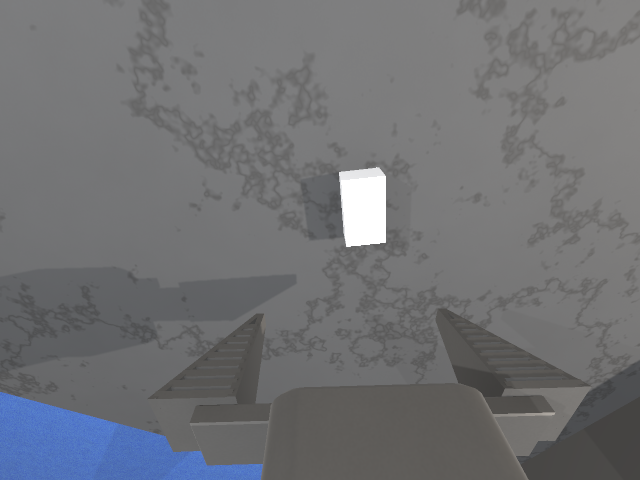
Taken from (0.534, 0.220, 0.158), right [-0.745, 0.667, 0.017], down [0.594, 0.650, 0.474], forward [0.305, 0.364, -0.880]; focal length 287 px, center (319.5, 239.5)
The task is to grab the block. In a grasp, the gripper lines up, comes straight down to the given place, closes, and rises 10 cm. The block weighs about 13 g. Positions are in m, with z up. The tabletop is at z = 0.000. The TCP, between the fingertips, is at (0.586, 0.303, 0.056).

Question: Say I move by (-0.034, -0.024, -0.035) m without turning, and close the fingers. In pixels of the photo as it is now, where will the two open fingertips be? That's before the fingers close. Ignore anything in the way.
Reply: (285, 210) and (443, 206)

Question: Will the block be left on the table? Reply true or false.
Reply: true

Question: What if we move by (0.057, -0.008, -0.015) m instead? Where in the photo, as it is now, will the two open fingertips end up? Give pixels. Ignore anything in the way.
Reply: (189, 343) and (332, 339)

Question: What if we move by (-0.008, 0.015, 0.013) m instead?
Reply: (297, 348) and (481, 343)

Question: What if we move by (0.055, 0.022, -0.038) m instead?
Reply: (241, 337) and (361, 334)

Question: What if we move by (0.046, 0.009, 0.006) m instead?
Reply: (214, 381) and (371, 377)
